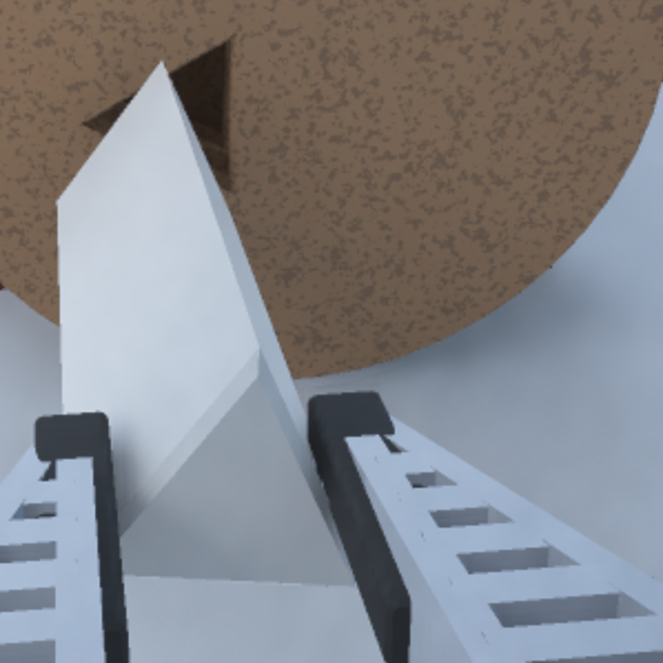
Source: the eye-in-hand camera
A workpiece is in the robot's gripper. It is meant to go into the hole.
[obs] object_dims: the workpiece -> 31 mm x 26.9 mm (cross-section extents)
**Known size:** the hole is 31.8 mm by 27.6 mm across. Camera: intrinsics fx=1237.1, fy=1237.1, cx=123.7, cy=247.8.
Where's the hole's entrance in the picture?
(182, 122)
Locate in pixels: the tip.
(149, 157)
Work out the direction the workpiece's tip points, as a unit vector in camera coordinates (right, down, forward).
[-0.06, -0.40, 0.92]
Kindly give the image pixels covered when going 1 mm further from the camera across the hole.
4.9
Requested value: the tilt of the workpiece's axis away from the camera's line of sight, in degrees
20°
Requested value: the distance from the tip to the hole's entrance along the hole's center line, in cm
1.21 cm
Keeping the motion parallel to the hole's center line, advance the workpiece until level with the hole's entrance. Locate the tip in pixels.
(148, 125)
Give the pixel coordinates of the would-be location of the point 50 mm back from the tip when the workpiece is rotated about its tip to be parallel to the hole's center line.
(156, 330)
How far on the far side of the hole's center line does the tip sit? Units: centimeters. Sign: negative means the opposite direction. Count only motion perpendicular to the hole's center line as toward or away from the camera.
0.02
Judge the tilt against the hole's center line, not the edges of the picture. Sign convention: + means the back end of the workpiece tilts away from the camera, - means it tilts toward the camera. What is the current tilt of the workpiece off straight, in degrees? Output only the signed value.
-10
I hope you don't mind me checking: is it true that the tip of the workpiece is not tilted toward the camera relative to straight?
Yes
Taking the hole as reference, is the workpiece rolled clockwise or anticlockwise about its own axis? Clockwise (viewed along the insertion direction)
anticlockwise
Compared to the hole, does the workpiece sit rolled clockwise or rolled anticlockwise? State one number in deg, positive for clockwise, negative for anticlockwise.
-21
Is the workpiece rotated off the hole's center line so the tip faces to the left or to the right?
left
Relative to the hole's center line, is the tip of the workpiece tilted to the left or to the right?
left
